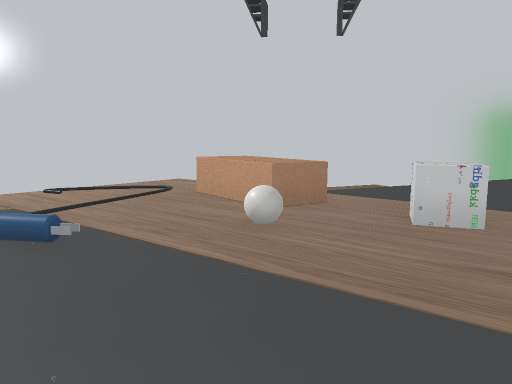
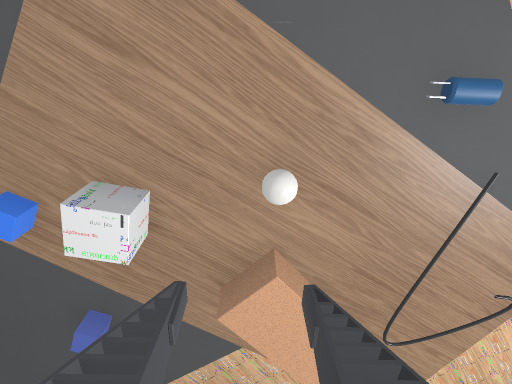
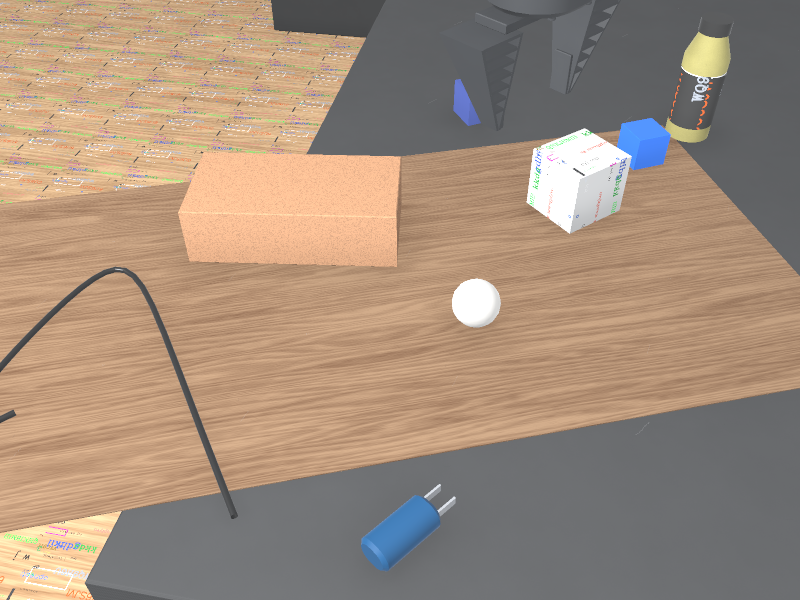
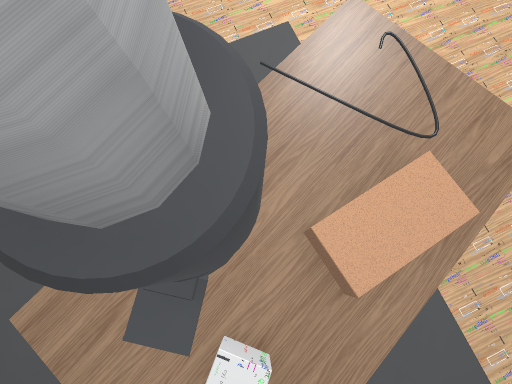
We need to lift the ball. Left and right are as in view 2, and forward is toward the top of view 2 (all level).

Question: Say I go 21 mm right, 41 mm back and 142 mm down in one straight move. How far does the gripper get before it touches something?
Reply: All the way
